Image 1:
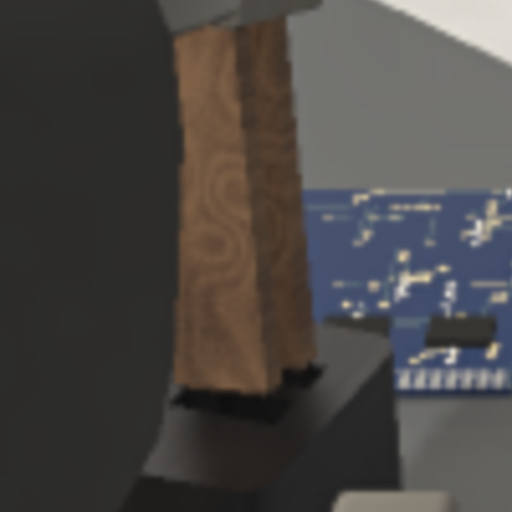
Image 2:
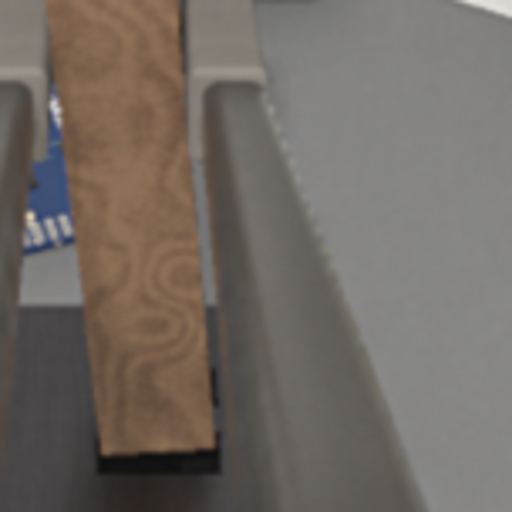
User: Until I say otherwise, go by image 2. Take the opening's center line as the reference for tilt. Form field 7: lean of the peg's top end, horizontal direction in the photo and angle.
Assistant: Left, 5°
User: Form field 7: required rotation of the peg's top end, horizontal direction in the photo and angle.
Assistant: Right, 5°
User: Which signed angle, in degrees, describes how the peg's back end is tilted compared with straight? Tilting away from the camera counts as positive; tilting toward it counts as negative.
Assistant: +9°
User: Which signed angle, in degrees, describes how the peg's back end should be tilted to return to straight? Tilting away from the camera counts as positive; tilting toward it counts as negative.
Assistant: -9°
